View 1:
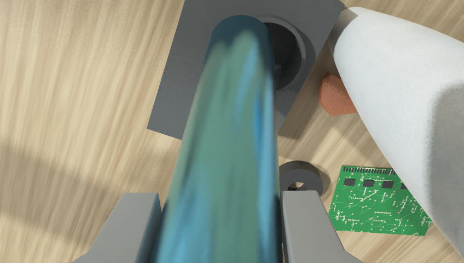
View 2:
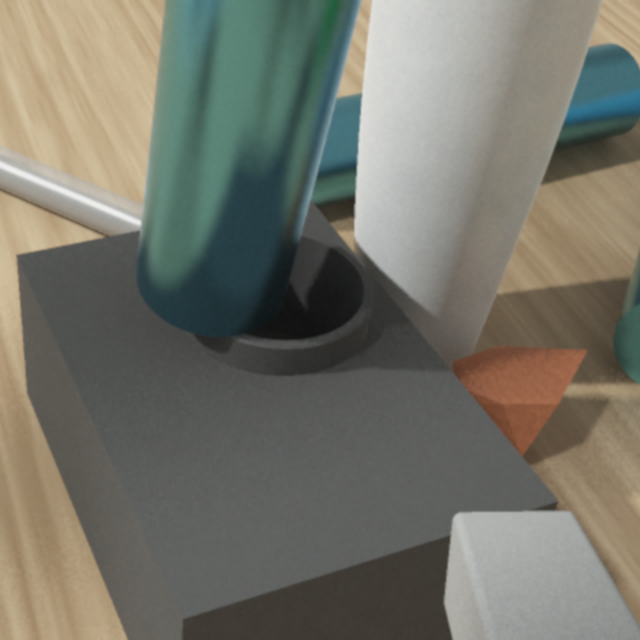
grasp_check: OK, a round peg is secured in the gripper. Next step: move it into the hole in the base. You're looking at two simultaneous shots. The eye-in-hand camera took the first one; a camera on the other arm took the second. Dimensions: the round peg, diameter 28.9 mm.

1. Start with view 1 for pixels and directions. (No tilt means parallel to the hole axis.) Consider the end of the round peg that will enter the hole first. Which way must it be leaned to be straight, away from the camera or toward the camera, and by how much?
Away from the camera, 9°

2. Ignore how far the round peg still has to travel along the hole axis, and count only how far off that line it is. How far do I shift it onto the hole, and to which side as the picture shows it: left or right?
10.1 mm to the right

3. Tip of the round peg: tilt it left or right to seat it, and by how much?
Left by 5°

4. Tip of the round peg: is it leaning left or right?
Right.

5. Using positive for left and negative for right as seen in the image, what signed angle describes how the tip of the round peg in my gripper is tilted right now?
-5°

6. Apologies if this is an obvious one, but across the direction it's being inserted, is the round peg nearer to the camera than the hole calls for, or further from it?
nearer
